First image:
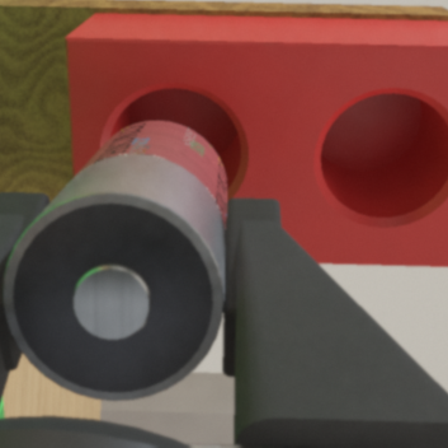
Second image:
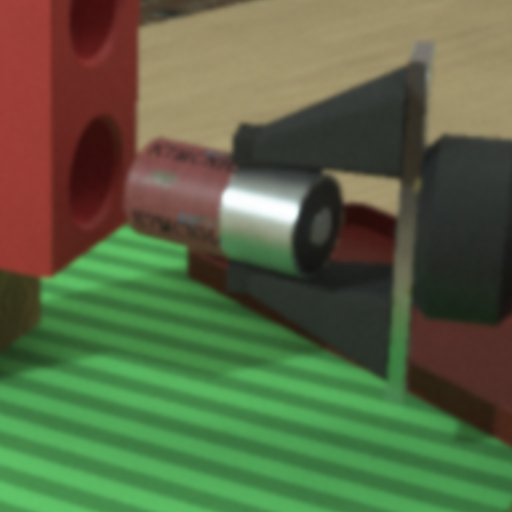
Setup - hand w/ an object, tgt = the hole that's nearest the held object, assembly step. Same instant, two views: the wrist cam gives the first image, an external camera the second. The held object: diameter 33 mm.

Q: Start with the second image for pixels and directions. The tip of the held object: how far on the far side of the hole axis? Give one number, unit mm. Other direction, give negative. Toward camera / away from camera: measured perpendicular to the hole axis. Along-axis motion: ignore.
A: 1.7
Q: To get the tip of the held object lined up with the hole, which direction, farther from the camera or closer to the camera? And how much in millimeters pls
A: 1.7 mm closer
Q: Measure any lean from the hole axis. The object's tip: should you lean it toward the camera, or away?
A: toward
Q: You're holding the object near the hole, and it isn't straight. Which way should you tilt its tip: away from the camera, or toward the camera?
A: toward
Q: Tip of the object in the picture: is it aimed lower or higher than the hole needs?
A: higher
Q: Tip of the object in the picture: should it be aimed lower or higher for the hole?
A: lower
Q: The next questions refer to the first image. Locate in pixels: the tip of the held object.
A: (158, 188)
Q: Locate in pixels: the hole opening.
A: (174, 154)
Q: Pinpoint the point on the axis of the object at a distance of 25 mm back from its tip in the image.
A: (144, 222)
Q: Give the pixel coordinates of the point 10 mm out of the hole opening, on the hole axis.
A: (170, 169)
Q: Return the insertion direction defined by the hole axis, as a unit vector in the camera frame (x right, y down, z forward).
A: [0.02, -0.30, 0.95]
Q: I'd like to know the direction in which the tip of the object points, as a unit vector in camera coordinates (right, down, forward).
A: [0.01, -0.16, 0.99]
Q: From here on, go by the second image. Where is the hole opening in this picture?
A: (96, 171)
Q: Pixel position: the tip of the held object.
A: (151, 186)
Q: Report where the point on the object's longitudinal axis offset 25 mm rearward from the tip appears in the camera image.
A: (217, 202)
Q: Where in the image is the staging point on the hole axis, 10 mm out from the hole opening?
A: (123, 176)
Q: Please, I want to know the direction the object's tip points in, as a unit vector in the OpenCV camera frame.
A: [-0.76, -0.20, 0.62]
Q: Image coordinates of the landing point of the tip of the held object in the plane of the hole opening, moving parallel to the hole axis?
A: (97, 176)
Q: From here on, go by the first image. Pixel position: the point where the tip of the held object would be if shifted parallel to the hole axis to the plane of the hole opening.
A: (166, 158)
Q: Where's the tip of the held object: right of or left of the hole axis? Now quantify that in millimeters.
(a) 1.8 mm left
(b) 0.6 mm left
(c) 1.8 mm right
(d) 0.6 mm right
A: a
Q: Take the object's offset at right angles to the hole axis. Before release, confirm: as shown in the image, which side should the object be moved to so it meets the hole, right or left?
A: Right
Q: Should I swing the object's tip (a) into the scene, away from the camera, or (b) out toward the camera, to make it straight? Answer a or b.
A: b
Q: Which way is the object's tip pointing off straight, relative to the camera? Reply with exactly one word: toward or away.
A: away
